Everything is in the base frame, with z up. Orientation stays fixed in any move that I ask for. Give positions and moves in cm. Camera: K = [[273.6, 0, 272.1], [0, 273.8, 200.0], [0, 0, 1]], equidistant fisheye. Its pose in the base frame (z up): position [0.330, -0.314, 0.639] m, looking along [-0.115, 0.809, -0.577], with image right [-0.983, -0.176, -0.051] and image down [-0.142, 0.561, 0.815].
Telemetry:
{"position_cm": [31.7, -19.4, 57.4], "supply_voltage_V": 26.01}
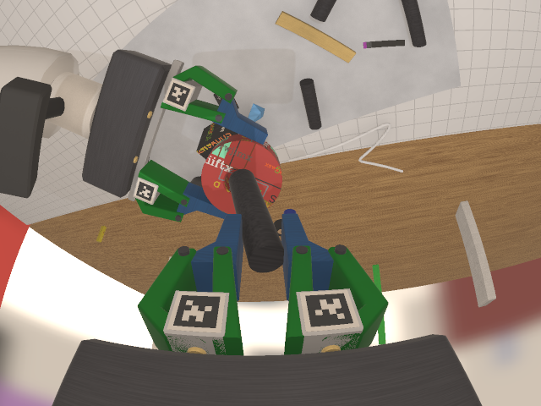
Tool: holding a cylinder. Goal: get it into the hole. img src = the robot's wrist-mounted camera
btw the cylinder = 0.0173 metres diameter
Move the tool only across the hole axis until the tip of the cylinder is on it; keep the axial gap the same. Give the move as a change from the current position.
[0.3, 0.4, 0.2]
